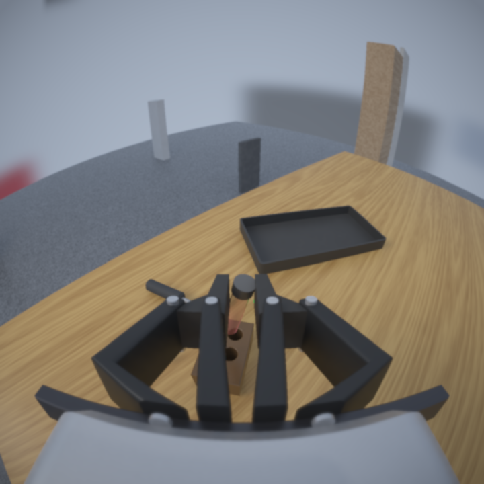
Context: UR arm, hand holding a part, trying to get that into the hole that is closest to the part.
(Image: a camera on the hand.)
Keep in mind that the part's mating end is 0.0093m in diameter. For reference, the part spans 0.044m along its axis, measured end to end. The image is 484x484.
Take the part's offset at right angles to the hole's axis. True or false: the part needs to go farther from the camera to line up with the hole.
False
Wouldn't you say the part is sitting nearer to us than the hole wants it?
No
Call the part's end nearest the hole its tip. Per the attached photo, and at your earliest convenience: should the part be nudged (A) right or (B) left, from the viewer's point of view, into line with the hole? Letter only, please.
B
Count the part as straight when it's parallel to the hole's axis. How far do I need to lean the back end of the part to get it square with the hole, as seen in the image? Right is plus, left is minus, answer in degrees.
-12°
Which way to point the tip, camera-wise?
Toward the camera.
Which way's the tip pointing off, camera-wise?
Away from the camera.
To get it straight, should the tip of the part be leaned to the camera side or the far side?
Lean it 4° to the camera side.
